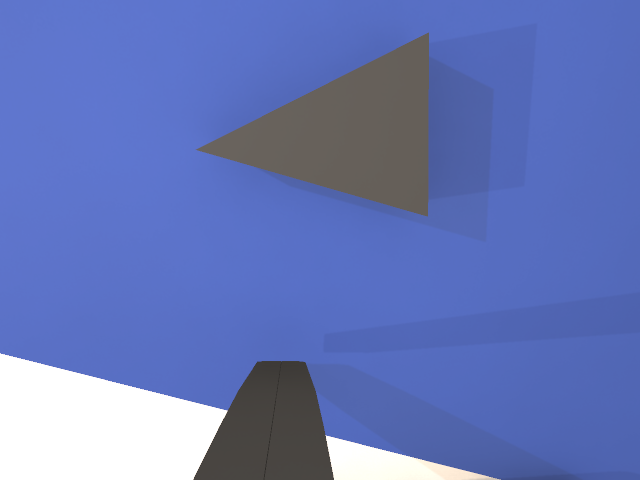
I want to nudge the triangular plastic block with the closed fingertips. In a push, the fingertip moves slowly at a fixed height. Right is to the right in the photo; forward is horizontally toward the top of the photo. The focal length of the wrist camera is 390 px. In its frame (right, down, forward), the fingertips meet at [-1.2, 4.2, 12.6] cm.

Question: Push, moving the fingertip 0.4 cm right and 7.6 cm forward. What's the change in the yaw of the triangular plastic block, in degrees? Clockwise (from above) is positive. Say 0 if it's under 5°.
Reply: 30

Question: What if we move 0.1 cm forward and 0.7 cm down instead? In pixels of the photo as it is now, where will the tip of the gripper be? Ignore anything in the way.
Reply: [283, 353]

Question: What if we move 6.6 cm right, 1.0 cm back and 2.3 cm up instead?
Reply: [516, 449]
